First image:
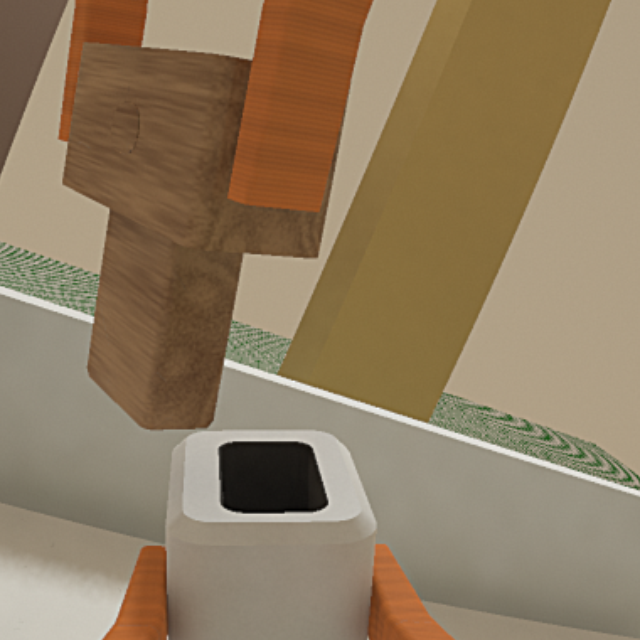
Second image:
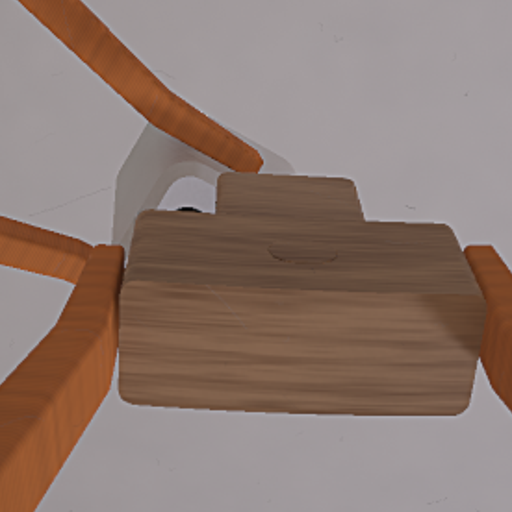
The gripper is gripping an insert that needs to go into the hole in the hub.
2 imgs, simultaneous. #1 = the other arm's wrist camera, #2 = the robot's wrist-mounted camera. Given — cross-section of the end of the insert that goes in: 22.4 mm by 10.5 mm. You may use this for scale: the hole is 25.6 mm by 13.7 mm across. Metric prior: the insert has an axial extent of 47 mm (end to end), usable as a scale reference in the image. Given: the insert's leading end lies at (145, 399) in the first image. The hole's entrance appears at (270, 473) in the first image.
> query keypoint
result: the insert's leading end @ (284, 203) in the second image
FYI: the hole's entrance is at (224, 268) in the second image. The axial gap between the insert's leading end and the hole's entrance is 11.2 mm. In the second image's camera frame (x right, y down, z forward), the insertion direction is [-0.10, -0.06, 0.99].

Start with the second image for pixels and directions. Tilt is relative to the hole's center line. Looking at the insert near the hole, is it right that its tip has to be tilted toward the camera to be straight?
No
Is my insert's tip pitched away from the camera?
No.
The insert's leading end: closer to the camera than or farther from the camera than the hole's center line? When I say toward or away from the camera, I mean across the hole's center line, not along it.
closer
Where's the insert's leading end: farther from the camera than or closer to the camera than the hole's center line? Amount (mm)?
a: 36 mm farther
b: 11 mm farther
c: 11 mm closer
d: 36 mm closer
c
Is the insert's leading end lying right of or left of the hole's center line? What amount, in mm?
13 mm right
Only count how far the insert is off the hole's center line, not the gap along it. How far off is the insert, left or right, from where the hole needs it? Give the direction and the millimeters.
13 mm right
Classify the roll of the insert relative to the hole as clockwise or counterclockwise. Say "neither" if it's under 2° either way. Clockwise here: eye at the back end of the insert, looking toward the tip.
counterclockwise
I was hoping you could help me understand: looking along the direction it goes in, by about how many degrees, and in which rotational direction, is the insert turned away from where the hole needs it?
27° counterclockwise
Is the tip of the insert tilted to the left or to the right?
The tip is tilted to the right.
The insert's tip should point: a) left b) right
a
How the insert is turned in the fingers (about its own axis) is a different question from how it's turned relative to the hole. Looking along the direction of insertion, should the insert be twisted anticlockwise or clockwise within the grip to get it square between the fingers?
anticlockwise
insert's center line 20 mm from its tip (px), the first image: (168, 259)
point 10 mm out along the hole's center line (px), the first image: (271, 407)
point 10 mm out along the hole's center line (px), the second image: (229, 288)
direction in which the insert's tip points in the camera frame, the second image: [-0.01, -0.20, 0.98]
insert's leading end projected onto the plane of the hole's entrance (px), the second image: (275, 186)
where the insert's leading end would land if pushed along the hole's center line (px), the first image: (147, 473)
